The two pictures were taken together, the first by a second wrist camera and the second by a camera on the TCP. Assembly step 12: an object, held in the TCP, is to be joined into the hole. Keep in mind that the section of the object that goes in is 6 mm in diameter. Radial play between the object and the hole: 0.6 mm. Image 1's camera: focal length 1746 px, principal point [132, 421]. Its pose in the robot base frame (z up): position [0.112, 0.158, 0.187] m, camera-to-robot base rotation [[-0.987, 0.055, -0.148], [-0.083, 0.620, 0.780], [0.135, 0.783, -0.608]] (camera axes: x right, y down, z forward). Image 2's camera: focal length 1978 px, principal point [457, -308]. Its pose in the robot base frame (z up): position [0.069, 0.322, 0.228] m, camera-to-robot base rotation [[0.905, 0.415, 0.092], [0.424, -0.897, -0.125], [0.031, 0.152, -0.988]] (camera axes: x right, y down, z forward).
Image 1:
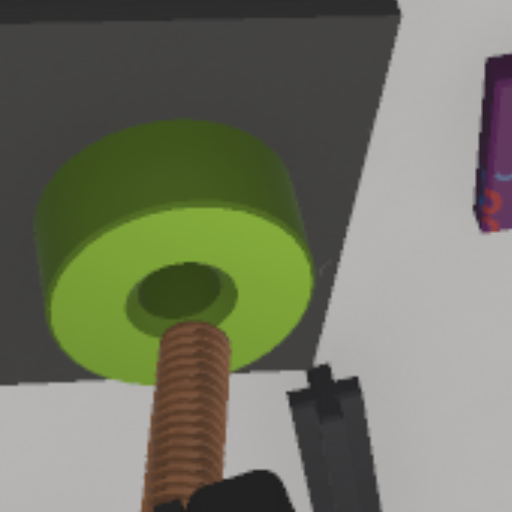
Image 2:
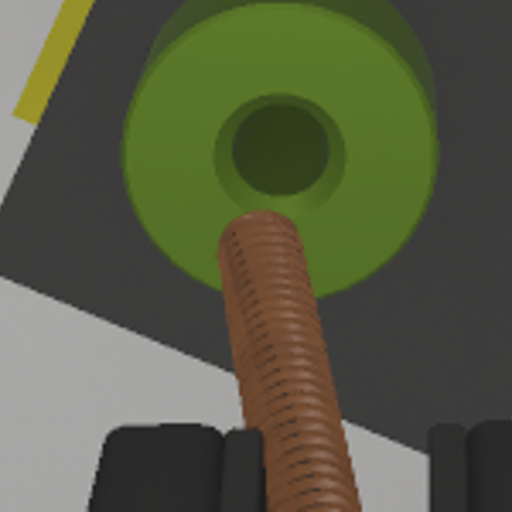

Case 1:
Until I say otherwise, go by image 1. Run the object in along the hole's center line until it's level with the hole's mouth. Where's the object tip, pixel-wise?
[180, 274]
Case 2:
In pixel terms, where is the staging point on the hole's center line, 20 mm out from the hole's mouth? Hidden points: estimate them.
[220, 491]
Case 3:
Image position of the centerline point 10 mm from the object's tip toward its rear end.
[187, 435]
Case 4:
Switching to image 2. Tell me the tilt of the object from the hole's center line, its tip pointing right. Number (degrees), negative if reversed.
-11
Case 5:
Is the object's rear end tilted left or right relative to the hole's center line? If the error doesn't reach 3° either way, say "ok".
right
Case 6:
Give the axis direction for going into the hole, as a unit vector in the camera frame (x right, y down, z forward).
[-0.03, -0.15, 0.99]
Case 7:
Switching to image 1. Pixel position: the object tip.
[195, 344]
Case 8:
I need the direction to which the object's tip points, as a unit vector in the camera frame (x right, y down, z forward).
[0.09, -0.73, 0.68]
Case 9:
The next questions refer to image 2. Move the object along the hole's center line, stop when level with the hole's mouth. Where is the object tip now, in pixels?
[266, 199]
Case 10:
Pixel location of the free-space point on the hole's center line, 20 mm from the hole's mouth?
[261, 277]
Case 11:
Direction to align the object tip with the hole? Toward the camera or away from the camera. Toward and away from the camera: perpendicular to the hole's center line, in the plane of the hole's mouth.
toward
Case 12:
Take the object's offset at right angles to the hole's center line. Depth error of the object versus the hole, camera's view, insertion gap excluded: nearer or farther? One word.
farther
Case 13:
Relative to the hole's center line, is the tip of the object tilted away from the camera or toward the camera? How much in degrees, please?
8° toward
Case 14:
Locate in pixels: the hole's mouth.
[279, 156]
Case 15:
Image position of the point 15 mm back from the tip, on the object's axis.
[284, 380]
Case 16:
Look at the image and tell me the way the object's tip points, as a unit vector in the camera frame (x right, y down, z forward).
[-0.20, -0.31, 0.93]
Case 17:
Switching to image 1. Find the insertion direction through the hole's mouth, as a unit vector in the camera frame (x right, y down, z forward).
[-0.13, -0.78, 0.61]
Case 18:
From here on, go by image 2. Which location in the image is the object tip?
[258, 244]
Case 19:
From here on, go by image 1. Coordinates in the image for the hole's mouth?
[181, 301]
